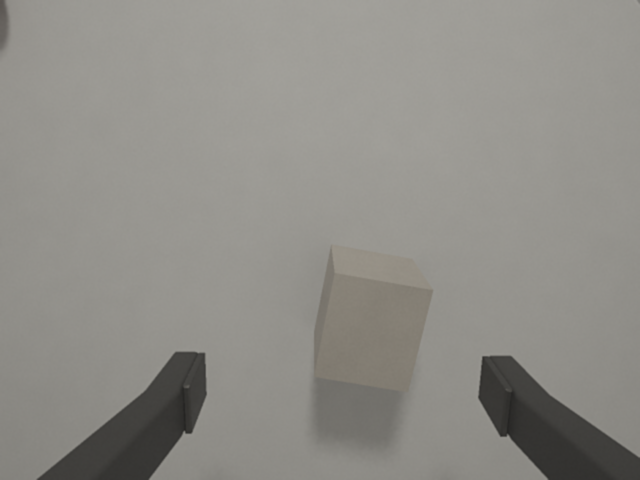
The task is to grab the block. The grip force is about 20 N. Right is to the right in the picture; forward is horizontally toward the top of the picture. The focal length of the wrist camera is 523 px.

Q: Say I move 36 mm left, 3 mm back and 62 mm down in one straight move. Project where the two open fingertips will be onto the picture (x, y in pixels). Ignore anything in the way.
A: [150, 310] and [348, 313]

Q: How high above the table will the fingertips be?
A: 13 mm

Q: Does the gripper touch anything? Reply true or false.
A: true
